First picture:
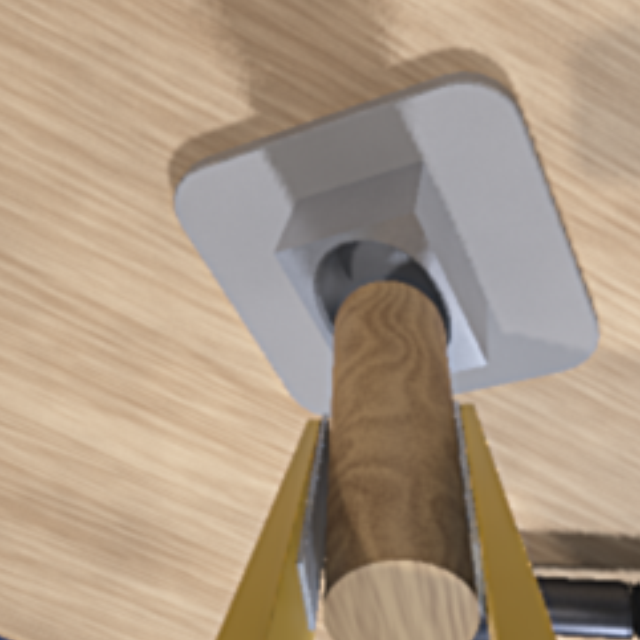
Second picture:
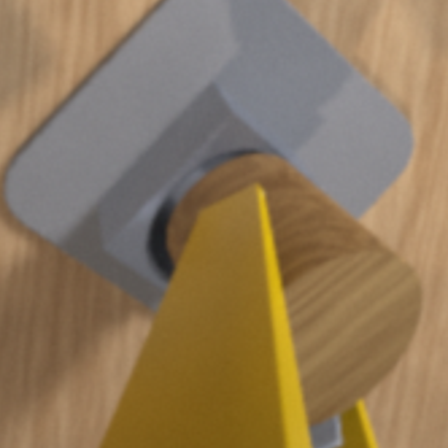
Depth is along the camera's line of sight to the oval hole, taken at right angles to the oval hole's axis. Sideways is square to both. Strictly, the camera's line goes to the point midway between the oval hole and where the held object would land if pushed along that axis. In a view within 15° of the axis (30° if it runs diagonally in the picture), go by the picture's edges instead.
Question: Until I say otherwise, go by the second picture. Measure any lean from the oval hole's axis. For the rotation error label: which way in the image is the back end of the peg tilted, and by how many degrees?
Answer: Right, 4°
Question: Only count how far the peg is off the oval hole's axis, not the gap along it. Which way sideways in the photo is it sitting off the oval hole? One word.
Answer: right
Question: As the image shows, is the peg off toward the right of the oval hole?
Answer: Yes
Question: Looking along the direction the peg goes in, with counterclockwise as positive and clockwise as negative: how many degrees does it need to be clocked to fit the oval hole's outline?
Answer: 17°
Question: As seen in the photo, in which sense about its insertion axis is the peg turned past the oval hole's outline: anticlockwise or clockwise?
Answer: clockwise
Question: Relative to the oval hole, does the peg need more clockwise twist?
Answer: No.
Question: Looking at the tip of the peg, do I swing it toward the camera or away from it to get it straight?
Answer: Toward
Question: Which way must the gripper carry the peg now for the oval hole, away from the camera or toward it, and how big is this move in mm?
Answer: Away from the camera, 2.0 mm.
